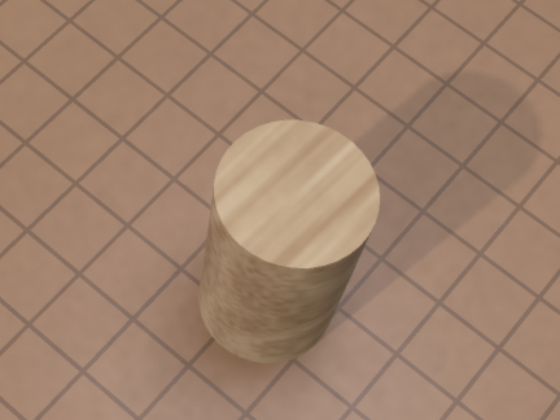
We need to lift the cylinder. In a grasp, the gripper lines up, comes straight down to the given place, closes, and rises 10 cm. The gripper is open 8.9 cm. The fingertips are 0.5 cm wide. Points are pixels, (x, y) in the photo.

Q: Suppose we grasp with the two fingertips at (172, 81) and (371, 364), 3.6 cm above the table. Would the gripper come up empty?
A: No.
